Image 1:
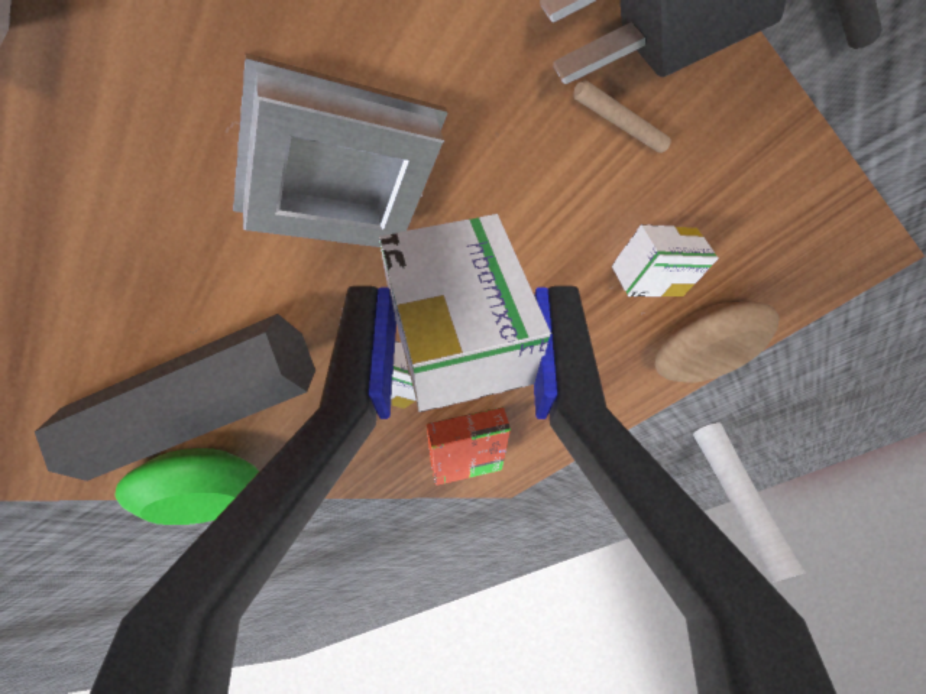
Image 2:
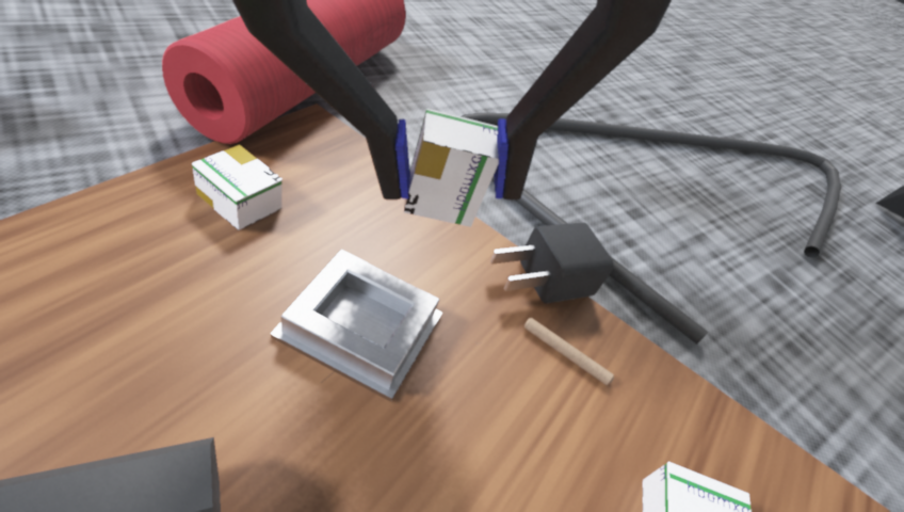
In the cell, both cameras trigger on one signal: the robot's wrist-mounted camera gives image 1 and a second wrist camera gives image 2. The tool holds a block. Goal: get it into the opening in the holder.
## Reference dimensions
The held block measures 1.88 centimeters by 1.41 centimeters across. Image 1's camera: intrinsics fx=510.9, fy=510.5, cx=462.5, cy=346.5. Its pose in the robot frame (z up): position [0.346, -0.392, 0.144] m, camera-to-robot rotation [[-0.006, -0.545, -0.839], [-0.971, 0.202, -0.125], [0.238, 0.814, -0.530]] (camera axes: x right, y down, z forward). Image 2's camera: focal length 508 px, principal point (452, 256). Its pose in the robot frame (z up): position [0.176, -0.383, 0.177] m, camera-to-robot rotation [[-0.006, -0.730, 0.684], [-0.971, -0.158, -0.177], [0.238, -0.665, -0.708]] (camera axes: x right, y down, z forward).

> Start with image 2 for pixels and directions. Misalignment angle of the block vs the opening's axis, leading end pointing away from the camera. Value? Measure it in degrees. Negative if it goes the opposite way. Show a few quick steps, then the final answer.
If it were straight, the block would be seen about 50° from end-on
It's seen about 50° from end-on
Its back end leans 50 - 50 = 0°
Final answer: 0

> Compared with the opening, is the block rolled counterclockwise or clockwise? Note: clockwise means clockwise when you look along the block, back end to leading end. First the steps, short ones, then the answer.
Across its leading end, its midline runs from (405, 195) to (470, 209)
Matched to the opening, that would run from (408, 187) to (468, 218)
So it's rolled about 23° counterclockwise
Final answer: Counterclockwise

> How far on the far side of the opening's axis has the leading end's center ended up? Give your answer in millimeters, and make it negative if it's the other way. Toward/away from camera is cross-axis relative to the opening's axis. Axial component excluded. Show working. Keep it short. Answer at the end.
Image 2: leading end at (438, 202), opening at (365, 306)
Image 1: leading end at (440, 255), opening at (341, 187)
Let g be the gap along the axis, d the offset away from image 2's camera, and s the offset to the right in image 2
s ≈ 13.4 mm
In image 2 it looks 31.7 mm out along the axis: 0.6 g + 0.8 d - 0.06 s = 31.7
In image 1 it looks 12.3 mm out along the axis: 0.62 g - 0.78 d + 0.04 s = 12.3
Solving: g = 36.1 mm, d = 13.6 mm
Final answer: 13.6

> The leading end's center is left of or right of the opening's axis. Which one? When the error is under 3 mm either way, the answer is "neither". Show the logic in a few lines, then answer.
Leading end at (438, 202), opening at (365, 306)
Gap along the axis ≈ 36.0 mm
Pushed straight in, it lands at (414, 283)
Its miss has a component of 42.3 px right
Scale that way ≈ 3.16 px/mm
Offset = 42.3 / 3.16 = 13.4 mm
Final answer: Right

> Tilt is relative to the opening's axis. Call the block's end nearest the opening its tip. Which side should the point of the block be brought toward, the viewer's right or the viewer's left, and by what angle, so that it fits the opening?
The viewer's right, 2°

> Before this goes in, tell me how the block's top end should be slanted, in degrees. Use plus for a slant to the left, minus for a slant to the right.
+2°
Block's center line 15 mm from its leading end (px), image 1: (464, 327)
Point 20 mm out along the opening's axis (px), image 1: (352, 253)
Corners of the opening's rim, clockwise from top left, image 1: (291, 138), (404, 162), (381, 227), (279, 212)
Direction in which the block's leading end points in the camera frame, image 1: [-0.27, -0.81, 0.51]
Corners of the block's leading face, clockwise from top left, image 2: (407, 179), (470, 193), (470, 227), (403, 212)
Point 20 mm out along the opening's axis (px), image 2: (373, 263)
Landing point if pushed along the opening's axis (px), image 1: (402, 128)

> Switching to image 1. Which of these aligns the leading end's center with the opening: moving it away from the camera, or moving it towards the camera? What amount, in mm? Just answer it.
11.4 mm away
